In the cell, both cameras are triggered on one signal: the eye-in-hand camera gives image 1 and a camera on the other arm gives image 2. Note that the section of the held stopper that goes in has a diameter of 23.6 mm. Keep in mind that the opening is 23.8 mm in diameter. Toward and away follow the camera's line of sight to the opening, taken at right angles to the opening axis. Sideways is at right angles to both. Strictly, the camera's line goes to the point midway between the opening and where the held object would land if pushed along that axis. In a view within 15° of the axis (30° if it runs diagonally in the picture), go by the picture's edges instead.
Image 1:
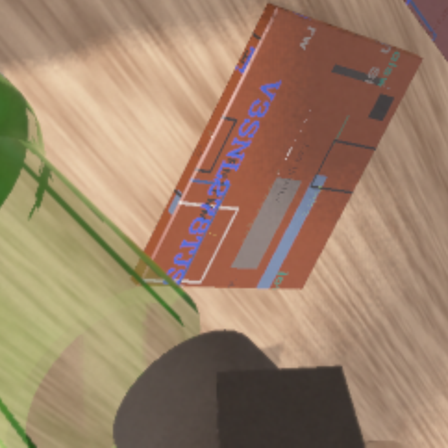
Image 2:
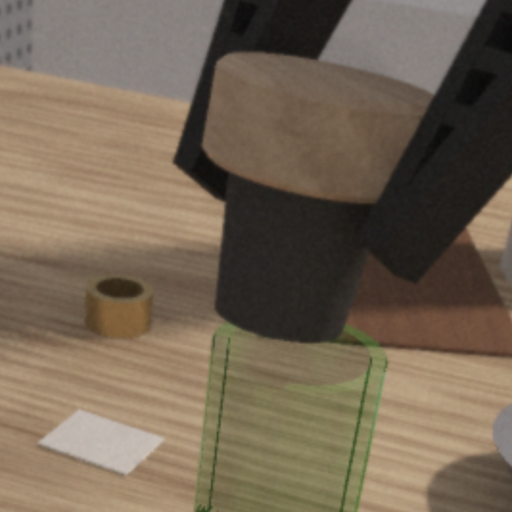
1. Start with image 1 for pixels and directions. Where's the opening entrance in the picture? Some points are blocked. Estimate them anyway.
(109, 384)
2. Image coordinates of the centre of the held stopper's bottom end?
(187, 396)
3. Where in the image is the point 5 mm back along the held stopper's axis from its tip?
(208, 427)
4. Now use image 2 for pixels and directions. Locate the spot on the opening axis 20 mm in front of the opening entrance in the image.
(317, 233)
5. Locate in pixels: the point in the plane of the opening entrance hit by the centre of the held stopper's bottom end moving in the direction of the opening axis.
(272, 359)
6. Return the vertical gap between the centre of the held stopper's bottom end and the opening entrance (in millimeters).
7.5
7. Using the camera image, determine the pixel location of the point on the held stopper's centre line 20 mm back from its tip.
(306, 191)
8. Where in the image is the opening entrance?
(299, 350)
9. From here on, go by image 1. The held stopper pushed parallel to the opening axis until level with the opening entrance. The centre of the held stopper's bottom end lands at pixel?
(150, 357)
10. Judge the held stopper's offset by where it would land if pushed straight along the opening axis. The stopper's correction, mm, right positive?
-5.9 mm
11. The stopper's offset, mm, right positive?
5.9 mm
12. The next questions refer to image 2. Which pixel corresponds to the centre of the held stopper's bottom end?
(278, 317)
